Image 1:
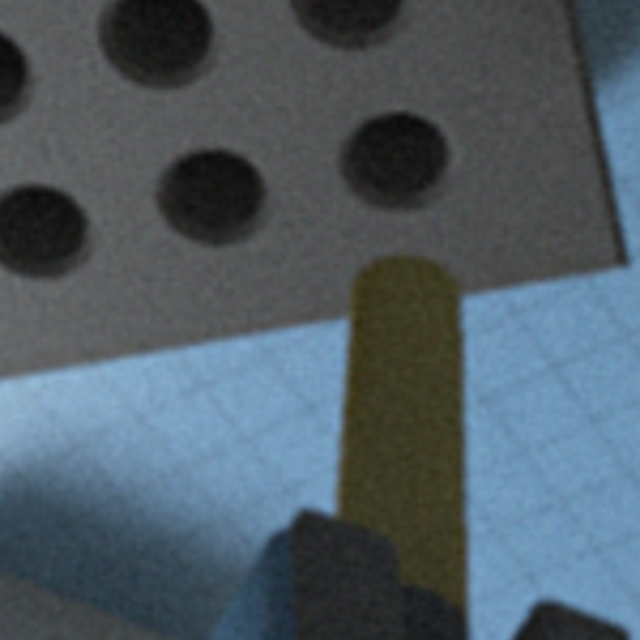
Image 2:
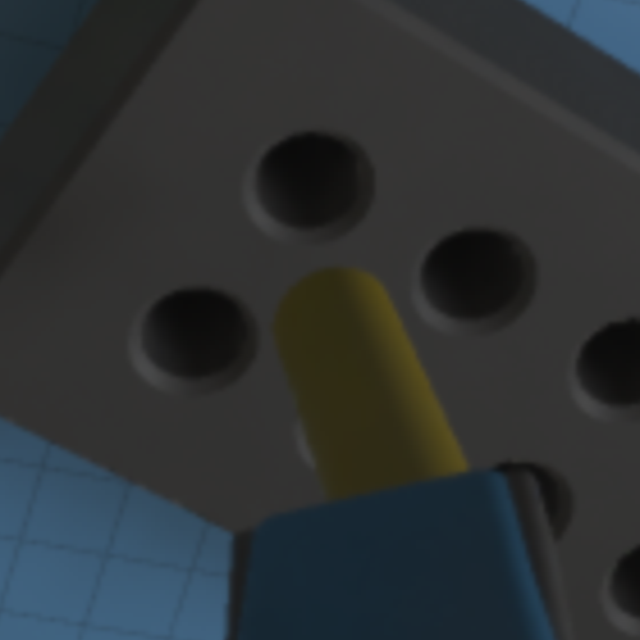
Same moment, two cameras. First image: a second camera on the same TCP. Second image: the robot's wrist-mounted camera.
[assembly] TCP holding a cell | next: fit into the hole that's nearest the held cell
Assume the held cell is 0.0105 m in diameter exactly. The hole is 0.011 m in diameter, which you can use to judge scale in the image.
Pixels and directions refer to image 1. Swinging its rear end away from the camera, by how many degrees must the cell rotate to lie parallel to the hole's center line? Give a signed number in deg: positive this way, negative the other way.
-6
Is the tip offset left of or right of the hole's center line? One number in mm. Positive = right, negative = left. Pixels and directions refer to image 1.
+0.1
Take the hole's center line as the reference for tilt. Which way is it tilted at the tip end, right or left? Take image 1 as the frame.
right
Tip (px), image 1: (406, 293)
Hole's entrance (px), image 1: (399, 160)
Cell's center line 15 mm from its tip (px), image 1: (403, 426)
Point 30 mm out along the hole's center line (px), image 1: (408, 356)
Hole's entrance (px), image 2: (309, 187)
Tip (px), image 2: (331, 318)
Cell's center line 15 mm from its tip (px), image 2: (374, 428)
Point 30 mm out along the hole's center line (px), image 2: (344, 378)
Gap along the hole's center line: 21.8 mm
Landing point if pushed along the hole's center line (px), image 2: (308, 187)
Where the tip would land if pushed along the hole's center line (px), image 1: (400, 159)
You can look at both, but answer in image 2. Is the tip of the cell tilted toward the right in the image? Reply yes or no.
no
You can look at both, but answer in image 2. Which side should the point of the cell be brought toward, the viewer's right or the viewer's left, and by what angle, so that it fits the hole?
The viewer's right, 7°
